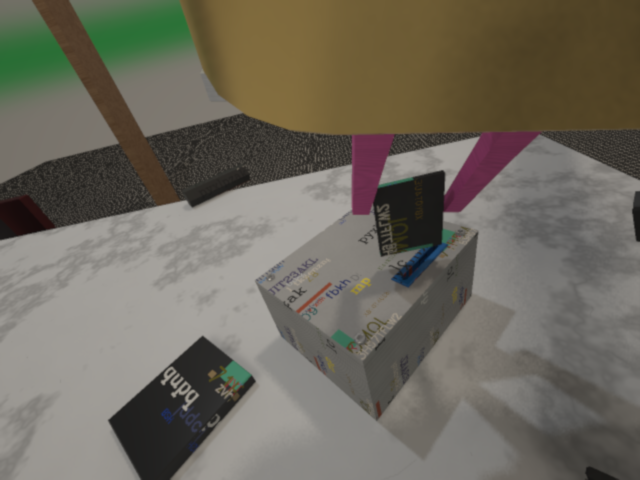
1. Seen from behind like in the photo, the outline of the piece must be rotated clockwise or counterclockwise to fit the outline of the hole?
counterclockwise
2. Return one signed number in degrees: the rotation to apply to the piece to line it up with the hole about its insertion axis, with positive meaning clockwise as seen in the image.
-41
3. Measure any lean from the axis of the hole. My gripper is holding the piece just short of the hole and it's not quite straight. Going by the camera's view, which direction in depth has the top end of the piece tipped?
Toward the camera
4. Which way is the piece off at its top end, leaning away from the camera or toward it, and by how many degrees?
Toward the camera, 5°
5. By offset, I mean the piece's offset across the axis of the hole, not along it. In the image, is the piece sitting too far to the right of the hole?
No
